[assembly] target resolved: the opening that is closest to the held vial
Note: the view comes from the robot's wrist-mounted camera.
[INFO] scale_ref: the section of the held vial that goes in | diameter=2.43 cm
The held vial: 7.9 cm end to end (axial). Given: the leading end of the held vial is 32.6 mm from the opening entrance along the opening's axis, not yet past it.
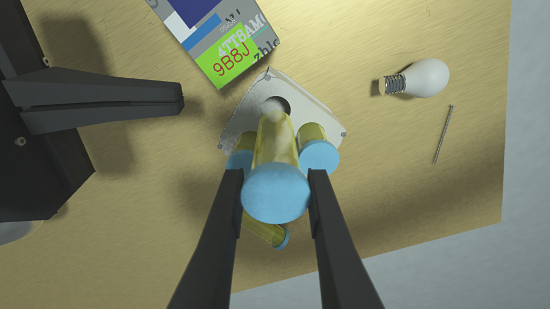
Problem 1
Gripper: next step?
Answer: It's lined up and straight, so push it straight in.

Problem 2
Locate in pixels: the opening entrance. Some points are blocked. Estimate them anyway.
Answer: (275, 110)

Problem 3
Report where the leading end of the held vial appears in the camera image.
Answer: (275, 125)

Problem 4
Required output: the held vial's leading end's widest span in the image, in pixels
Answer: 30

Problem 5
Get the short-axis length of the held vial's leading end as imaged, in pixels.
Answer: 28

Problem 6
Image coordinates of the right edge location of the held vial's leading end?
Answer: (290, 125)

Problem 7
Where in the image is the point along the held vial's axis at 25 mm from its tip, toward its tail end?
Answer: (275, 141)

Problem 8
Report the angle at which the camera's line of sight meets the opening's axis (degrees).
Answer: 19

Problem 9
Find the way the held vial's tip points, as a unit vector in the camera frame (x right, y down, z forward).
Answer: [0.00, -0.49, 0.87]

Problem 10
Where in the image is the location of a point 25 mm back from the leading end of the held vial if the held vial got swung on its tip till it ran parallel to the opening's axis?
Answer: (275, 141)

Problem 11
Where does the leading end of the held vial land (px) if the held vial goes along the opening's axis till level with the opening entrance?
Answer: (275, 111)
